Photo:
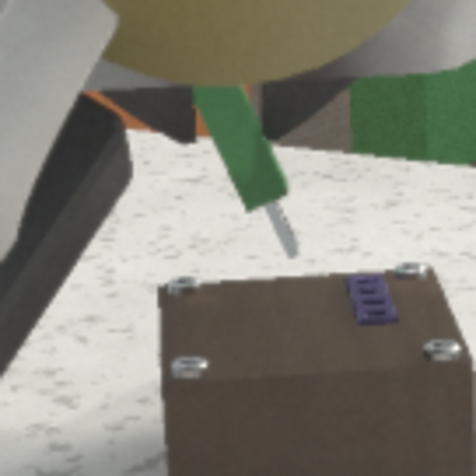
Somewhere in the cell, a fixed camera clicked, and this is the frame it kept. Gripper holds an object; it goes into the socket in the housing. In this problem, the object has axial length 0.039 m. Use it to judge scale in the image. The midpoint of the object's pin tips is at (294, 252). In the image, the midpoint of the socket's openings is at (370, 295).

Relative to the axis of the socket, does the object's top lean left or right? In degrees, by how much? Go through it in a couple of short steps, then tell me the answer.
Lower end at (294, 252)
30 mm back along its center line: (229, 114)
If it were straight, that would be at (286, 104)
The difference has a component of 58.1 px left
At about 5.09 px/mm, that's 58.1 / 5.09 = 11.4 mm
Its top leans asin(11.4 / 30) = 22° that way, so its lower end points right
Final answer: Left, 22°
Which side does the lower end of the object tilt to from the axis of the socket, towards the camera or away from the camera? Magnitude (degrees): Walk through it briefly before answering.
If it were straight, the object would be seen about 75° from end-on
It's seen about 86° from end-on
Its top leans 86 - 75 = 11° away from the camera, so its lower end points towards the camera
Final answer: Towards, 11°
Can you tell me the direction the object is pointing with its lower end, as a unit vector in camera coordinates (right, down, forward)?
[0.42, 0.89, 0.18]
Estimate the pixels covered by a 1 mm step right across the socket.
5.0
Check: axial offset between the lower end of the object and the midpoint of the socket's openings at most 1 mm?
No
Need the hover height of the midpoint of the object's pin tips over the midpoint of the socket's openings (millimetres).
9.7 mm
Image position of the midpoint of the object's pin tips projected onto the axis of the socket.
(368, 249)
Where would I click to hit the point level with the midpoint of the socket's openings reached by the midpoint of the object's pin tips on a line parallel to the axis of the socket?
(297, 298)
